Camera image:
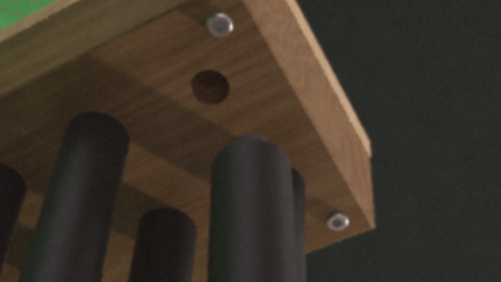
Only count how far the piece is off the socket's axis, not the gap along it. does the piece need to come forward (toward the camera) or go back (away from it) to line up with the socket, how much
back, 4.9 mm
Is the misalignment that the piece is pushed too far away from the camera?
No
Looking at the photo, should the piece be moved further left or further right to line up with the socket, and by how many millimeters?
Further left, 7.6 mm
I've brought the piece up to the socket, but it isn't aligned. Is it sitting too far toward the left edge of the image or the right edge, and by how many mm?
The right edge, 7.6 mm
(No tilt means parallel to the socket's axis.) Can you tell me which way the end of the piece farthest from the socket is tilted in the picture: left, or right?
Right
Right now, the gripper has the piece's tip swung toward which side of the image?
Left
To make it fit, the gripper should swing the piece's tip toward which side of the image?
Right
